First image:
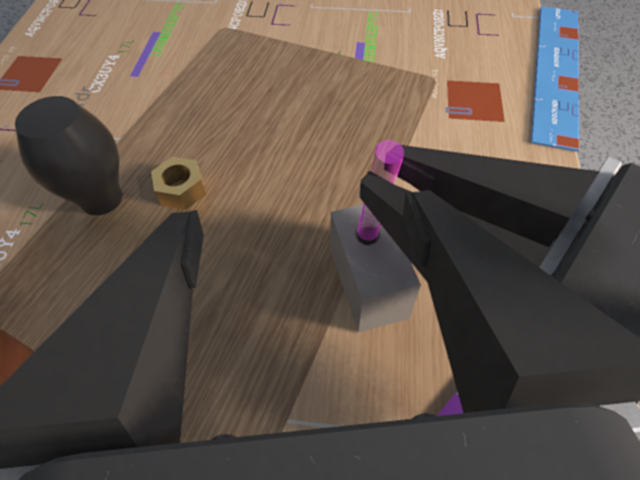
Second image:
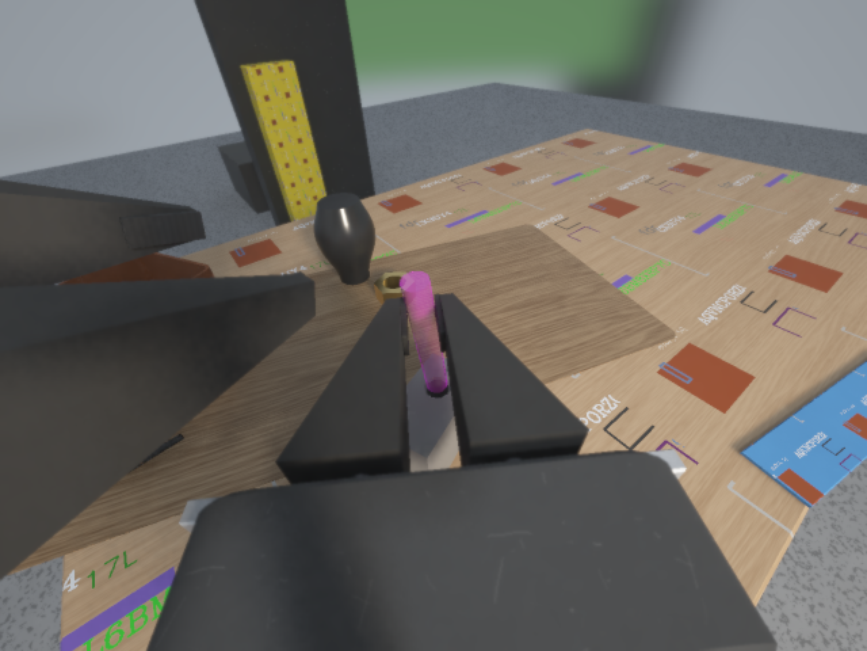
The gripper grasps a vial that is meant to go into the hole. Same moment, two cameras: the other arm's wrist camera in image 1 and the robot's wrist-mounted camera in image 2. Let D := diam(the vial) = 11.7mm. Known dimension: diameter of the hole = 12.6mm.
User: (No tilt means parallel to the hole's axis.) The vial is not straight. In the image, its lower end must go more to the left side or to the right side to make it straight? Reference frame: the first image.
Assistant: right
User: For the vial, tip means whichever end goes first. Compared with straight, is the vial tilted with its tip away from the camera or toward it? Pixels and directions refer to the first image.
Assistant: It's tilted with its tip away from the camera.
